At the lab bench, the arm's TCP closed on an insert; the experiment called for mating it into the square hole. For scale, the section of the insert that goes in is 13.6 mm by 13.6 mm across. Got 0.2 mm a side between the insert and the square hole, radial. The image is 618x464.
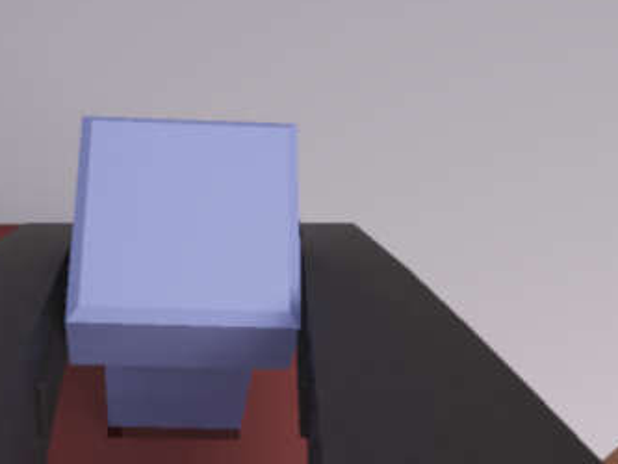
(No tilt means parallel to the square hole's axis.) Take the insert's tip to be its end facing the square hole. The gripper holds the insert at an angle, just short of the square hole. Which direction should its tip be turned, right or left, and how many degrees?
Right, 4 degrees
